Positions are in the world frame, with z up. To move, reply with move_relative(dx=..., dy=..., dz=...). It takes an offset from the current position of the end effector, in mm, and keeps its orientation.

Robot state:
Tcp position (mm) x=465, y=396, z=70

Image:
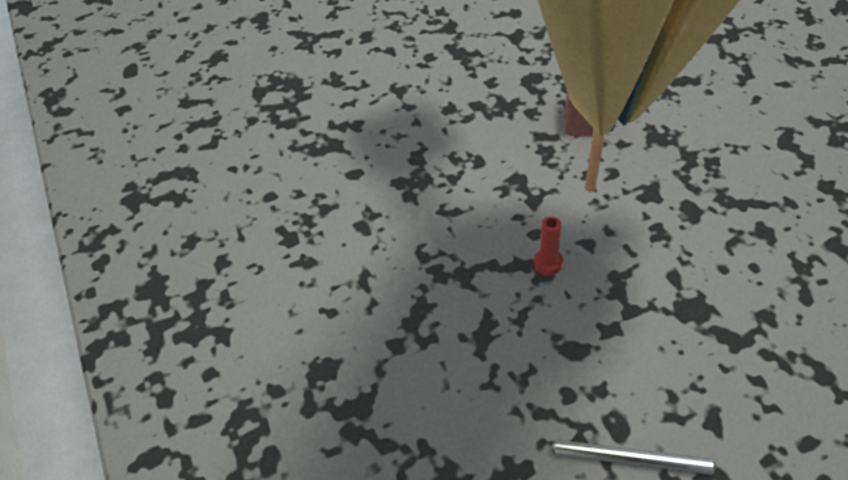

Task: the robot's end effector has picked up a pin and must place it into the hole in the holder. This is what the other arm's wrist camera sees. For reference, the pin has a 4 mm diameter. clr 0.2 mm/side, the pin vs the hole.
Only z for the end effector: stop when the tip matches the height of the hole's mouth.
move_relative(dx=0, dy=0, dz=-9)
